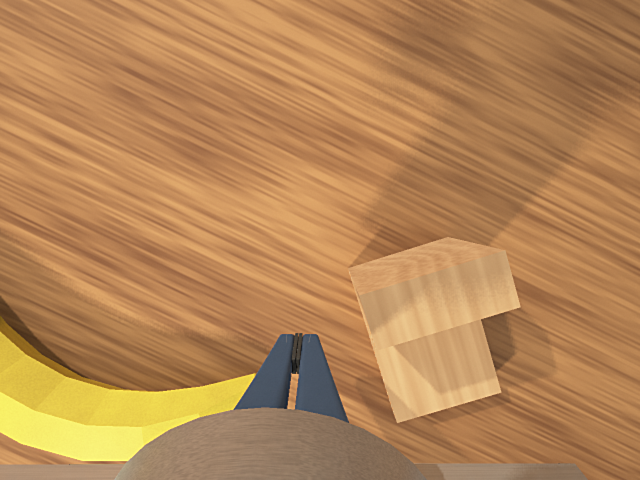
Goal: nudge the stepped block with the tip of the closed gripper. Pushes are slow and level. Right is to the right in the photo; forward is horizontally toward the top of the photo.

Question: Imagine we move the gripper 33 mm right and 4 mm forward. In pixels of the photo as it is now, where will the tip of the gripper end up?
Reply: [379, 331]

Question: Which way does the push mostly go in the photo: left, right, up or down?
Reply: right

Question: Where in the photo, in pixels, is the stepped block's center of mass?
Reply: [422, 312]

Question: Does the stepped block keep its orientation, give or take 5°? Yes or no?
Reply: Yes

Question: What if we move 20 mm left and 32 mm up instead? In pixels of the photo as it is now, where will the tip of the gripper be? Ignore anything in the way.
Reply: [227, 379]

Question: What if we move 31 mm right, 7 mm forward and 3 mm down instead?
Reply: [372, 321]

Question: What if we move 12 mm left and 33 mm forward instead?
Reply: [267, 260]
